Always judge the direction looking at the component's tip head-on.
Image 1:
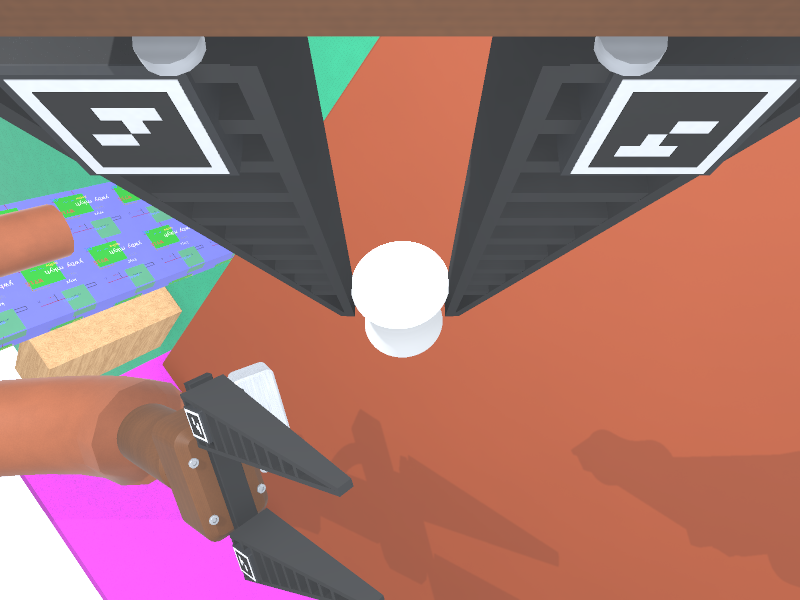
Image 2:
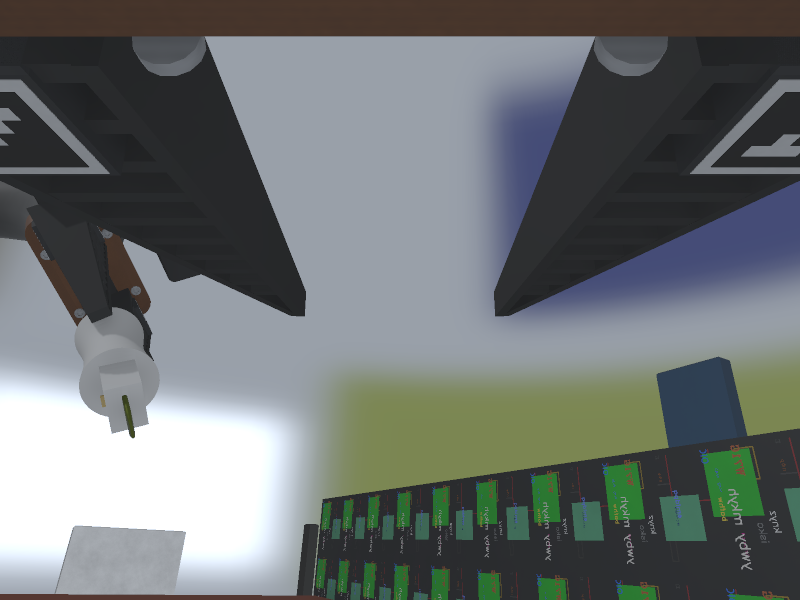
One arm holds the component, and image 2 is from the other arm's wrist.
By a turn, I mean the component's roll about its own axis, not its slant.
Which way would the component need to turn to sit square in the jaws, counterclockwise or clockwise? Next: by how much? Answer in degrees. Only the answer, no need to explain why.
15° counterclockwise
